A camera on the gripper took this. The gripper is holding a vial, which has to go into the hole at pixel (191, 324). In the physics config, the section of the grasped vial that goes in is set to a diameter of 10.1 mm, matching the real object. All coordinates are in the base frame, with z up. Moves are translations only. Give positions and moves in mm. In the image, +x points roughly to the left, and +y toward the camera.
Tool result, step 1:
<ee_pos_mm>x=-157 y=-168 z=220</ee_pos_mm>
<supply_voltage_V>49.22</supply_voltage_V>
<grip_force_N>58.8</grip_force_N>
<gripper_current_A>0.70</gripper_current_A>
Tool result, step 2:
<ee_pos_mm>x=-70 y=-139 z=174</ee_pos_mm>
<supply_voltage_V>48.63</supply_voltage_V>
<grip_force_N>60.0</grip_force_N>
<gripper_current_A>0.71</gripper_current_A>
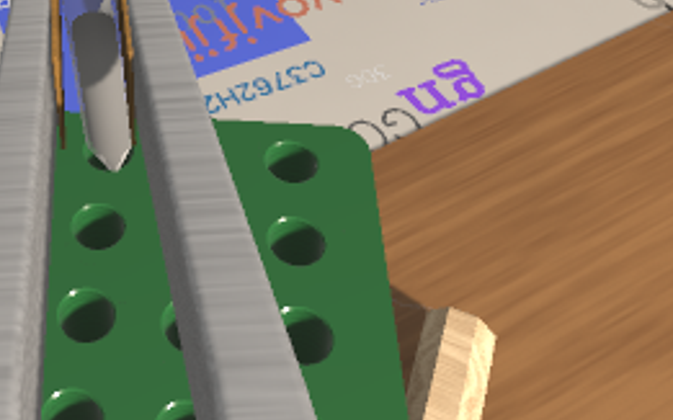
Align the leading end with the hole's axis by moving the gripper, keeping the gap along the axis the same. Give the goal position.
x=-85 y=-112 z=174
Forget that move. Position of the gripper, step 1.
x=-157 y=-168 z=220
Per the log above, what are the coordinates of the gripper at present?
x=-70 y=-139 z=174
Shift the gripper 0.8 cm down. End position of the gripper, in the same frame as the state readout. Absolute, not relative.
x=-70 y=-139 z=166
